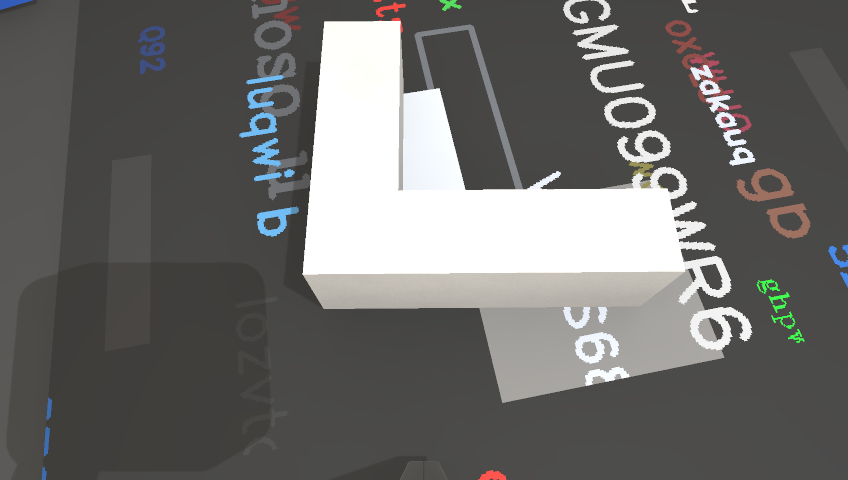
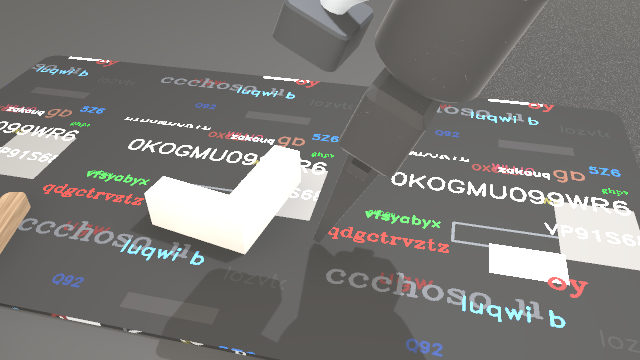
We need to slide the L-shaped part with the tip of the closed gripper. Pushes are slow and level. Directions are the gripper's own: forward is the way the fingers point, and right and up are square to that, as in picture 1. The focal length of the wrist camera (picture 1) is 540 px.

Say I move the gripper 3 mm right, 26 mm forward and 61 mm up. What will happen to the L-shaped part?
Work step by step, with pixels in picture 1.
The push goes from [423, 469] to [434, 225].
In picture 1, it goes mostly up.
The center of mass is at [435, 202]. Projected to the push's height, it's at [435, 216].
The push's line passes through the center of mass.
Pushing up, through the center of mass, slides it with almost no turn.
Answer: It slides along with almost no turn.
